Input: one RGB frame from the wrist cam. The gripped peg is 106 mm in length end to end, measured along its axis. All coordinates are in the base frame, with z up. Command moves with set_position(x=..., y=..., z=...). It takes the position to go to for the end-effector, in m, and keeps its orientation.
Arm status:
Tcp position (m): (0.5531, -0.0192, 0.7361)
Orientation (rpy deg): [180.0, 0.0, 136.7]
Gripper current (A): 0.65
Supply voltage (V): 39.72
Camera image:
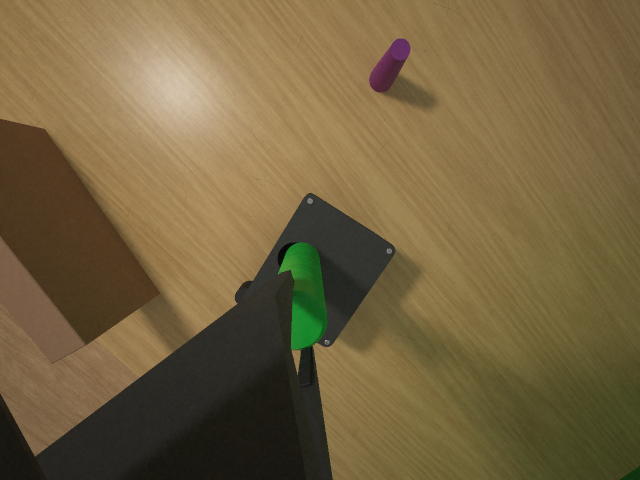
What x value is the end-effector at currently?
0.5531
